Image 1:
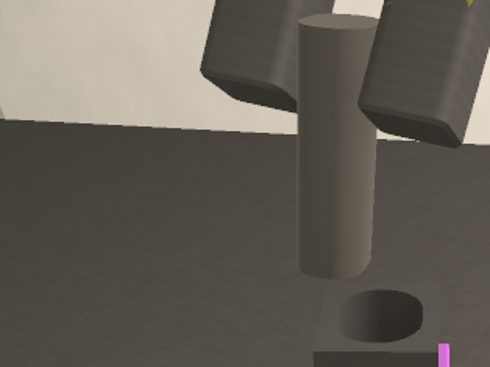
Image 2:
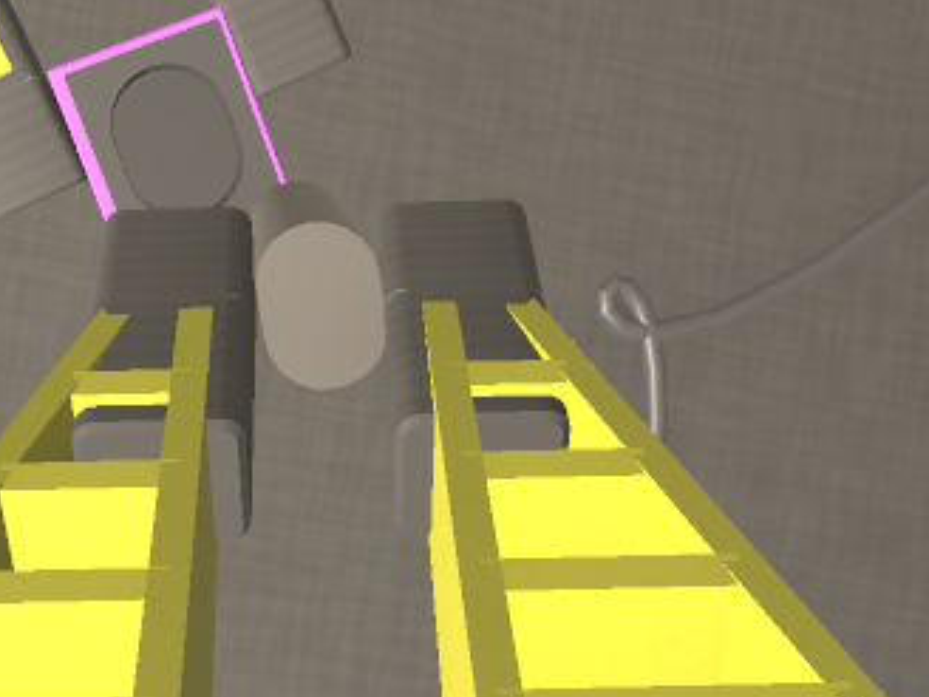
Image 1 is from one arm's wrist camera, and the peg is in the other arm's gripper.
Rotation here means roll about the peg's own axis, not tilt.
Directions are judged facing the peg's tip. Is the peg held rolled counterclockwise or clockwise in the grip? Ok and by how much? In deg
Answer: Clockwise, 8°
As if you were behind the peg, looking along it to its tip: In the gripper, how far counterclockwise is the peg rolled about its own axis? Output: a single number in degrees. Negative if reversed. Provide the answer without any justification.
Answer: 8
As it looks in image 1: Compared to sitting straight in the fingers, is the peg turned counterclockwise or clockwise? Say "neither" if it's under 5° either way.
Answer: Counterclockwise
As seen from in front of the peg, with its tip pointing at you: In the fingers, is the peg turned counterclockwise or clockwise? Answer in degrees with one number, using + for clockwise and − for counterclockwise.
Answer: 8
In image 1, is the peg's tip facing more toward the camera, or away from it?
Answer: Away
